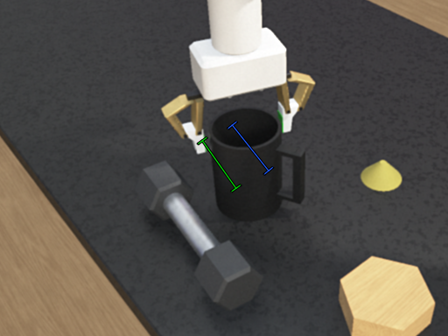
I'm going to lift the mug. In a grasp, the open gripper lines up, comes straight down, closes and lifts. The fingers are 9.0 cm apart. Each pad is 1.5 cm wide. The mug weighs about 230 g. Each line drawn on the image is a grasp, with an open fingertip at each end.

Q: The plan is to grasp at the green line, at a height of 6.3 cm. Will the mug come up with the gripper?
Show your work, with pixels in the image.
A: Open fingertips: (202, 140) and (236, 188)
Way in: clear.
The fingers overlap it by 3.7 cm from their tips.
They meet a corner or a slope.
That's too steep for friction to hold.
Answer: No
